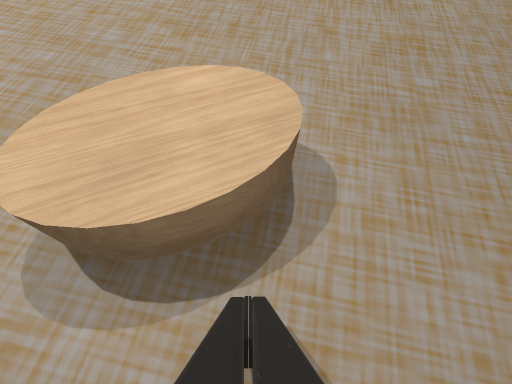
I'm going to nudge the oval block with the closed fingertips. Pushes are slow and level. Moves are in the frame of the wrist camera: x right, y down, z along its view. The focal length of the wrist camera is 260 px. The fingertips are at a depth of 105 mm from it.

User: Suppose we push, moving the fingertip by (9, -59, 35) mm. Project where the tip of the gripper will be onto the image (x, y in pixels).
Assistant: (267, 170)

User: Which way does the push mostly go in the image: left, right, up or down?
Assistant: up

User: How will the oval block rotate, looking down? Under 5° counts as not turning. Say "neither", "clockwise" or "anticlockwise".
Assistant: anticlockwise

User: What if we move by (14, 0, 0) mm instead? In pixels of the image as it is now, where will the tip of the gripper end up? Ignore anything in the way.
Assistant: (283, 308)

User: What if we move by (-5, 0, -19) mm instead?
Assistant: (231, 334)

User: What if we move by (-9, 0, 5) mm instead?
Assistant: (228, 302)
